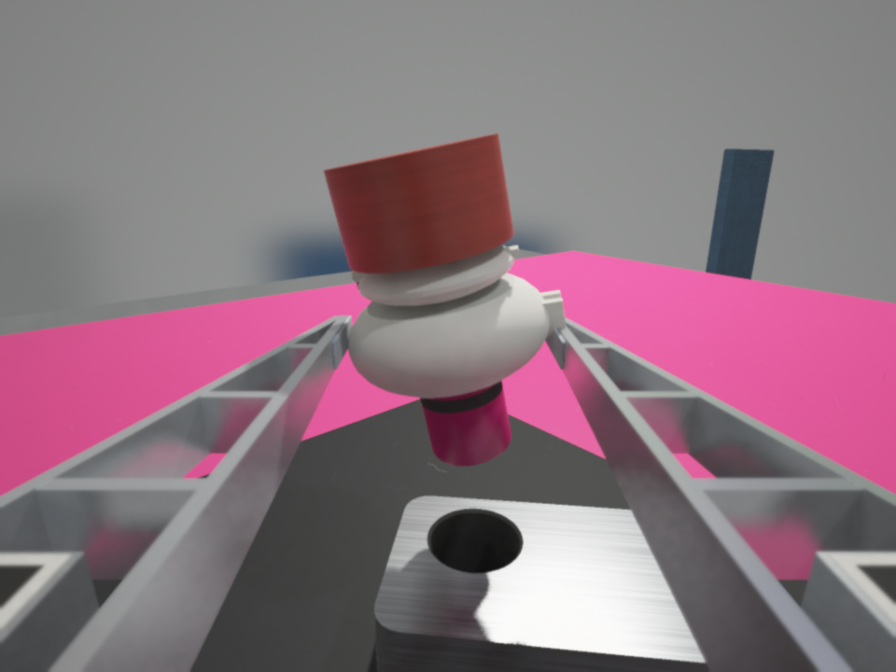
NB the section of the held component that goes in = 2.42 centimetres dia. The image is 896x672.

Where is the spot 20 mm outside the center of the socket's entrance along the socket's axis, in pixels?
(476, 481)

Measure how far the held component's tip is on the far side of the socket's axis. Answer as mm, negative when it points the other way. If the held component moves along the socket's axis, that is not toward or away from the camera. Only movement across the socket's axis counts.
+6

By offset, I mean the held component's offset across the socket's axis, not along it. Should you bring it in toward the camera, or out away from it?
In toward the camera

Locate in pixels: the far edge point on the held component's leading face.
(472, 424)

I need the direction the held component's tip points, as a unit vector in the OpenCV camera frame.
[0.19, 0.92, 0.34]

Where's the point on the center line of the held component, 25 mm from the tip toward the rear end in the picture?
(456, 368)

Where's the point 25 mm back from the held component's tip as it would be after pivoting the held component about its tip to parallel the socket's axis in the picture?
(473, 366)

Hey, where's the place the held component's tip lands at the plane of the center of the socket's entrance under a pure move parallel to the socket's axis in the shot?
(470, 524)

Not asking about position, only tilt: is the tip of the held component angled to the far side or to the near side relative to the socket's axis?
far side

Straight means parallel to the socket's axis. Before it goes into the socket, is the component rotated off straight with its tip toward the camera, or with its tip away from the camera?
It's rotated with its tip away from the camera.

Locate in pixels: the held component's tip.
(472, 443)

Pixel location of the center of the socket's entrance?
(475, 538)

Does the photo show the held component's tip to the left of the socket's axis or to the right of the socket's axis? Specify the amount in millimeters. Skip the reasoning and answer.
left, 1 mm

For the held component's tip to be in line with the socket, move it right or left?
right

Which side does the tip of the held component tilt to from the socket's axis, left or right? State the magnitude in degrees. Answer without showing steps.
right, 11°

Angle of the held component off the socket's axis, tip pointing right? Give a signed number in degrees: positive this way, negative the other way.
+11

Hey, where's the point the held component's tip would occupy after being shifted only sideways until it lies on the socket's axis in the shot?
(476, 454)
